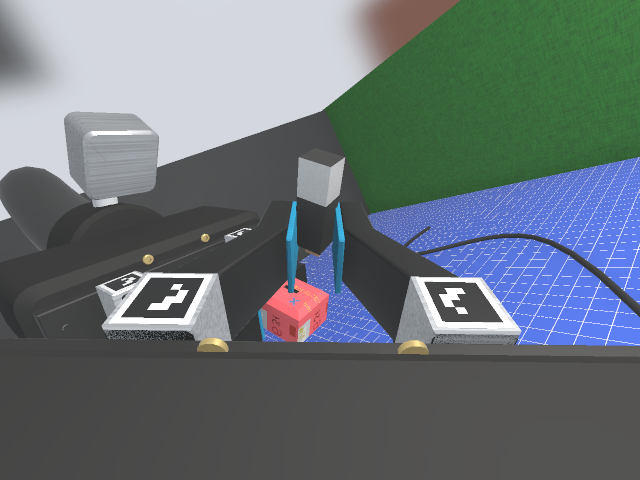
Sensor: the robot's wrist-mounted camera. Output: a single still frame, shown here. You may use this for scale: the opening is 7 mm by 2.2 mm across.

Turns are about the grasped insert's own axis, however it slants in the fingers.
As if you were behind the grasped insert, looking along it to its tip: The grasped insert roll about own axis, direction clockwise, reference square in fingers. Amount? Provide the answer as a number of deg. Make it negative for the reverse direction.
29
